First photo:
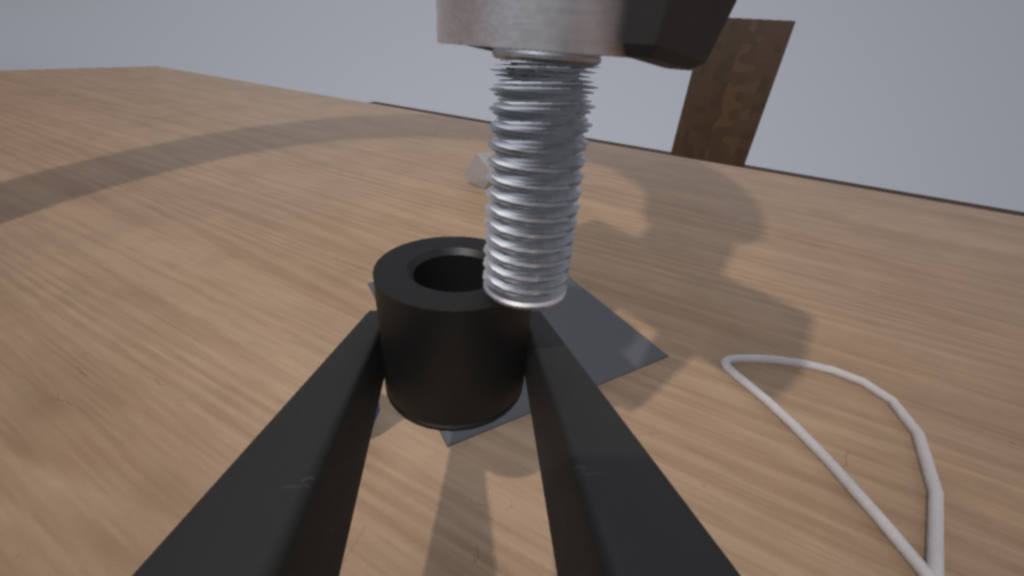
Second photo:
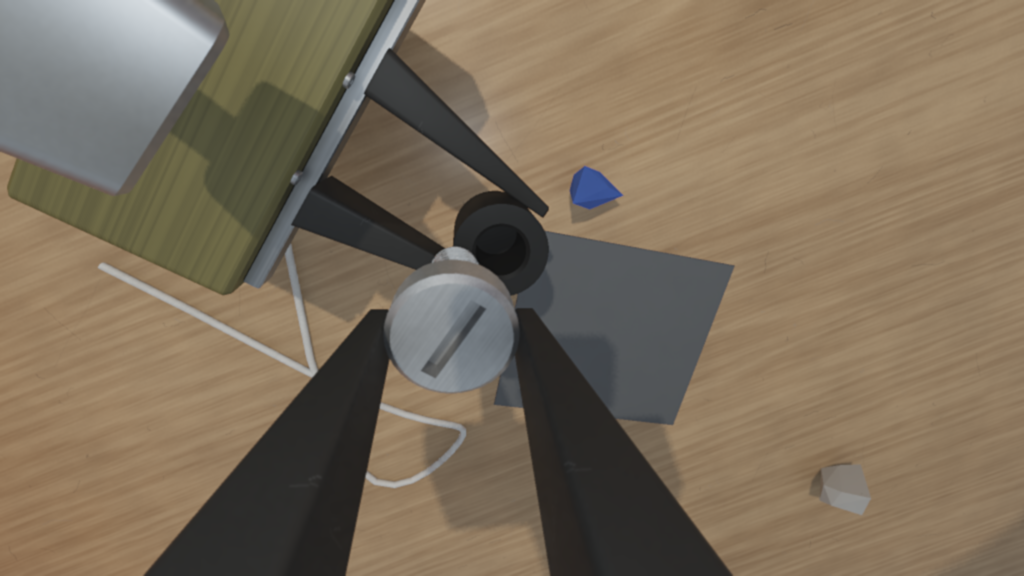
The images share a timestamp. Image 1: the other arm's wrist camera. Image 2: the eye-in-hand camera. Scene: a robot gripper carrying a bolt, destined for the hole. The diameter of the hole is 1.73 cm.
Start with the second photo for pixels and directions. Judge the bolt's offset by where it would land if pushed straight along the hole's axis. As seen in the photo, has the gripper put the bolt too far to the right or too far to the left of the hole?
It has put it too far to the left.

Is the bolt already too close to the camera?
No

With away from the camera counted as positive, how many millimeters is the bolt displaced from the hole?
3.1 mm

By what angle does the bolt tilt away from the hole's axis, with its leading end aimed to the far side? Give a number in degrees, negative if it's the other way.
0
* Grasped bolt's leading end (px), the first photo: [524, 288]
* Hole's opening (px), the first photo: [456, 267]
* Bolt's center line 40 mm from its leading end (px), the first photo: [548, 39]
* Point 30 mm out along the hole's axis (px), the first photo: [455, 109]
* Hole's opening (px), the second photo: [501, 252]
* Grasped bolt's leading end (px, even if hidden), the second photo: [455, 268]
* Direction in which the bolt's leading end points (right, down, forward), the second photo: [-0.12, -0.36, 0.92]
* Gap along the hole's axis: 1.0 mm
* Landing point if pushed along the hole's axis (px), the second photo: [455, 267]
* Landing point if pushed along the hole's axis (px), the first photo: [524, 293]
